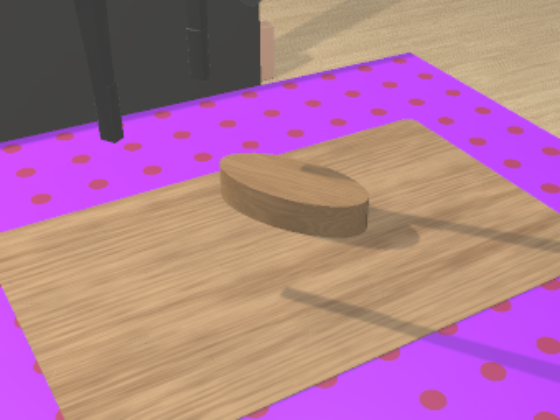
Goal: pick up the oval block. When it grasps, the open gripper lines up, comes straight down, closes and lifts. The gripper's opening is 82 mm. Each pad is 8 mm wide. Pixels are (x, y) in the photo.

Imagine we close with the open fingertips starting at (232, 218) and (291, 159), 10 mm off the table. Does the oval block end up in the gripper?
Yes
